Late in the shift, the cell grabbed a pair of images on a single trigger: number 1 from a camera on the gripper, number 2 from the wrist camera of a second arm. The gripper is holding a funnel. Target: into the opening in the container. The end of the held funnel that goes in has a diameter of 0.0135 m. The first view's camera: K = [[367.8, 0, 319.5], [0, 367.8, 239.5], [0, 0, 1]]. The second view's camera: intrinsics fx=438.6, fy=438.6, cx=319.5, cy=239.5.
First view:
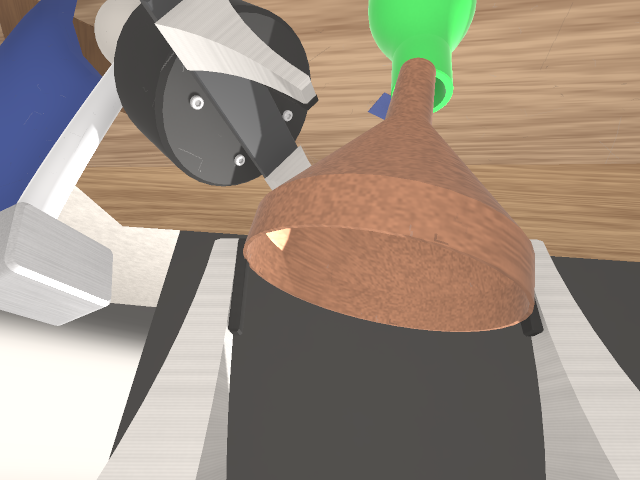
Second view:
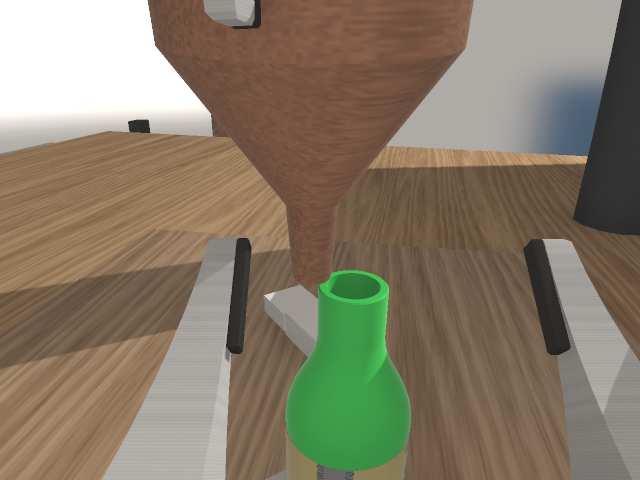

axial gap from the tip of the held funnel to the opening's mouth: 3.8 mm
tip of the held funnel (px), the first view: [417, 73]
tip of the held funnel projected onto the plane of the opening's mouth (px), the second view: [311, 285]
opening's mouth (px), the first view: [421, 94]
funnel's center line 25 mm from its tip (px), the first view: [405, 137]
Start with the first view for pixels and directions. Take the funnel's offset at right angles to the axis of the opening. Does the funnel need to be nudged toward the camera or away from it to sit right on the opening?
Away from it
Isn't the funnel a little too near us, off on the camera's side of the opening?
Yes
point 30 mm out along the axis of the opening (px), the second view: [358, 183]
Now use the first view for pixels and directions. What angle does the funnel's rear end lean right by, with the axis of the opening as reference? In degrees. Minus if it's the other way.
-8
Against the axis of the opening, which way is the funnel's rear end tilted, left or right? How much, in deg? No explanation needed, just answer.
8° left
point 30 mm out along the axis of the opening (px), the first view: [422, 166]
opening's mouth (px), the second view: [353, 285]
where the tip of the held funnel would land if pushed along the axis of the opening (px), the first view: [417, 64]
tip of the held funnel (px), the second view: [311, 274]
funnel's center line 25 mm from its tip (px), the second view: [311, 192]
